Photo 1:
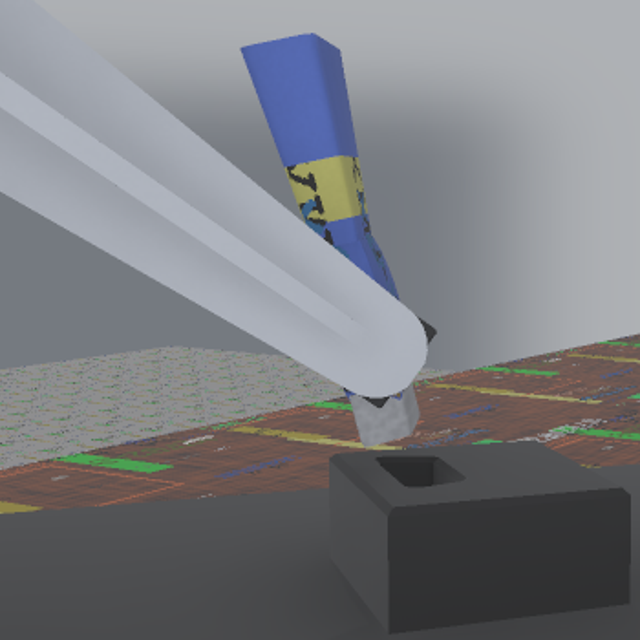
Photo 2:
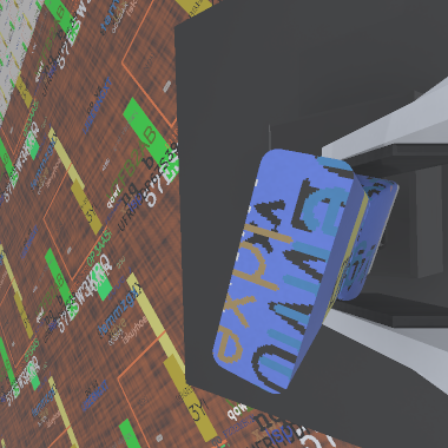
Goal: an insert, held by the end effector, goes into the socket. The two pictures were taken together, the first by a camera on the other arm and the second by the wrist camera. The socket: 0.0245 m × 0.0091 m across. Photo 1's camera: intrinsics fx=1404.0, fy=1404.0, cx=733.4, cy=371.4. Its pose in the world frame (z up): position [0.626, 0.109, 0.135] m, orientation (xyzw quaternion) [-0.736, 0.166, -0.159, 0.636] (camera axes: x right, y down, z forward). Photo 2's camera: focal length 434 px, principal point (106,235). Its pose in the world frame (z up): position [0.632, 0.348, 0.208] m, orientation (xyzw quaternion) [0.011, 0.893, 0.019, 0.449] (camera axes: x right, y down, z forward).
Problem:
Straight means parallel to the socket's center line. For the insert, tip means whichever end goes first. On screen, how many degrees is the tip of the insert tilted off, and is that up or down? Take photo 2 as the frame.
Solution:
4°, up
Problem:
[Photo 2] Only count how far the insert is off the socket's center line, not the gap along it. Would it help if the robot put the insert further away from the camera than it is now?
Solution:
Yes
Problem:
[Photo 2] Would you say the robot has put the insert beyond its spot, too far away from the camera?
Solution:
No
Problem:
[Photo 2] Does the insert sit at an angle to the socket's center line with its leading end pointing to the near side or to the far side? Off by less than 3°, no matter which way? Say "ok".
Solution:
far side
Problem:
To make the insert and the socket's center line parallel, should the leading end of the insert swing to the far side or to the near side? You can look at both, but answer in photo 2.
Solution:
near side
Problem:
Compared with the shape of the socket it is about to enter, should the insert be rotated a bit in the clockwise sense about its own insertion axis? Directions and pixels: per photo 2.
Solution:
No
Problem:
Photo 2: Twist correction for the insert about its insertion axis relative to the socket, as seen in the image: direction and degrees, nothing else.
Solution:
counterclockwise 19°
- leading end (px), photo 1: (393,430)
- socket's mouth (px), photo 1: (420,469)
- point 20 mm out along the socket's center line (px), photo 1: (419,354)
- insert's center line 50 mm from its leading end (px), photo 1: (319,146)
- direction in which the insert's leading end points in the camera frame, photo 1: [0.21, 0.96, 0.17]
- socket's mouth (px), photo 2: (363,200)
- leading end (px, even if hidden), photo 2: (366,226)
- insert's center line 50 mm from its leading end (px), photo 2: (308,257)
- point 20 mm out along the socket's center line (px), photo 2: (326,199)
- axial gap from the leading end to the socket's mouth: 5.8 mm
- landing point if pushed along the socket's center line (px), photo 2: (376,225)
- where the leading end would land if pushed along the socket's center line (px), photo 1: (393,463)
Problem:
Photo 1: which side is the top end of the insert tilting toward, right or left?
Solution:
left
